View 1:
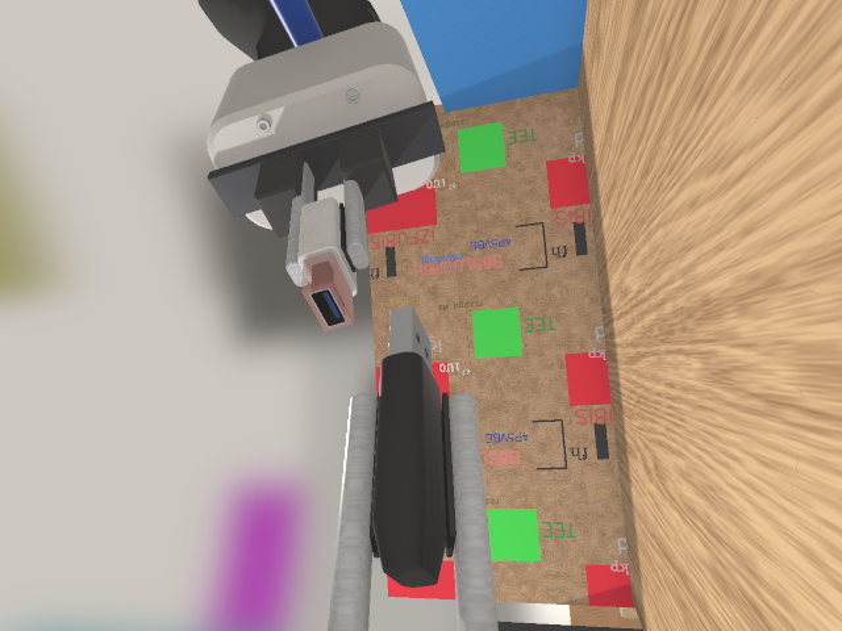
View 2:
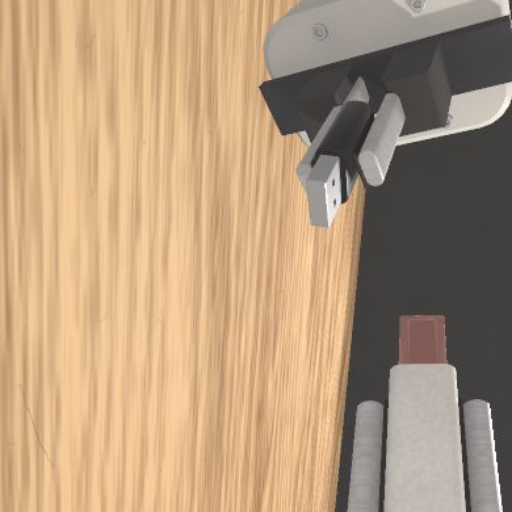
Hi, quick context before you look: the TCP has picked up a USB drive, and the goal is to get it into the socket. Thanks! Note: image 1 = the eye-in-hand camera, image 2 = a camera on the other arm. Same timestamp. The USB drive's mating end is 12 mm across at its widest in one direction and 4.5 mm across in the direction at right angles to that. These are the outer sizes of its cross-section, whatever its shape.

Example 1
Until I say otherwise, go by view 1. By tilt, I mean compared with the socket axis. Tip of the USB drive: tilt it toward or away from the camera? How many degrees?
Away, 3.8°
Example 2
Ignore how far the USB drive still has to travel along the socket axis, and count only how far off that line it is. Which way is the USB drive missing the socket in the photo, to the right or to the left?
It's missing it to the right.
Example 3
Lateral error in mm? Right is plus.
18.3 mm
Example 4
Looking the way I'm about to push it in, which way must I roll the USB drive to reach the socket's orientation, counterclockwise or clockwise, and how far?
Clockwise, 4.2°.
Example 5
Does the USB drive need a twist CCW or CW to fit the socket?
It needs a 4.2° twist CW.
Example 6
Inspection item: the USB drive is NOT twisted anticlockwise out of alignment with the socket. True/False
False
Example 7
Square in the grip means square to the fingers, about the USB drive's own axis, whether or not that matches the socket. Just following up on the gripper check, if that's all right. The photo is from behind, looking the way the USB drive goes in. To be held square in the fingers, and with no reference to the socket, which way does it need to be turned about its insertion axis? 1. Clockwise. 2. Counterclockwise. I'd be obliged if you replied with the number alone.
1
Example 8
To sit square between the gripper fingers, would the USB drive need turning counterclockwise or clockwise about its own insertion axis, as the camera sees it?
Clockwise
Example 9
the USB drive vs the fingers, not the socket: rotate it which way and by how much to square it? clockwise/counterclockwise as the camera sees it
clockwise, 19.4°
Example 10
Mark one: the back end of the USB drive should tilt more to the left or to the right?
right
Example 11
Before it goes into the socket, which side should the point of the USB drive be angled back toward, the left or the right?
It should be angled back toward the left.
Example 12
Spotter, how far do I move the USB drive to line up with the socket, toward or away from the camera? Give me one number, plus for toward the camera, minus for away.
-19.5 mm
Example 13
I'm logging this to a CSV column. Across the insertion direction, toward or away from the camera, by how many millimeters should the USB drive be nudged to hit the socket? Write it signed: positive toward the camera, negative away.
-19.5
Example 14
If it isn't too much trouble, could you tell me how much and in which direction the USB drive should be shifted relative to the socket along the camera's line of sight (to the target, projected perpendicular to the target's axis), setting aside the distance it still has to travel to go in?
19.5 mm away from the camera
